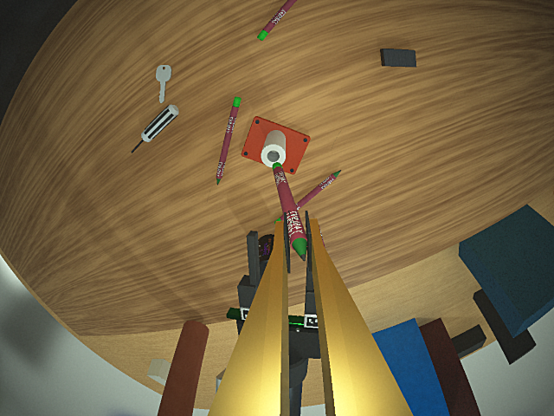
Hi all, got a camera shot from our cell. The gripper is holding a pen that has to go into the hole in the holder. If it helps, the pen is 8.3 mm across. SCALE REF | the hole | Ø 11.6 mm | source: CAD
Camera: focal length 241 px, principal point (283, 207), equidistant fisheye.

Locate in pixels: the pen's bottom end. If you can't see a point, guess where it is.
(276, 166)

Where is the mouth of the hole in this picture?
(273, 156)

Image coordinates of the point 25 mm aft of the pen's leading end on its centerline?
(280, 177)

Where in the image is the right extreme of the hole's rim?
(279, 157)

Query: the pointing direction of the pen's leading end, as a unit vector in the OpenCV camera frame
[-0.12, -0.48, 0.87]

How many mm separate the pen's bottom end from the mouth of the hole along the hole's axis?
Hard to tell at this size: roughly 13 to 36 mm. A closer look would help.

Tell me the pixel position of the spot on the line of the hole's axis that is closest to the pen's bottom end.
(272, 164)

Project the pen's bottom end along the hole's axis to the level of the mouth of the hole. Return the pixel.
(277, 158)

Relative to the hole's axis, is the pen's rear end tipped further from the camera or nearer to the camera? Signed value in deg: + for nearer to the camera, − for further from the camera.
2

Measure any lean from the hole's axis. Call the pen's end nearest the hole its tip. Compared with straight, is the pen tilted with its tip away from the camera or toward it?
It's tilted with its tip away from the camera.

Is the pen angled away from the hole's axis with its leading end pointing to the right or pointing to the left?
left

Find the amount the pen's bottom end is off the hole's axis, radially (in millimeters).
4.5 mm

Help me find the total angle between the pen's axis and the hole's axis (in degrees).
7 degrees
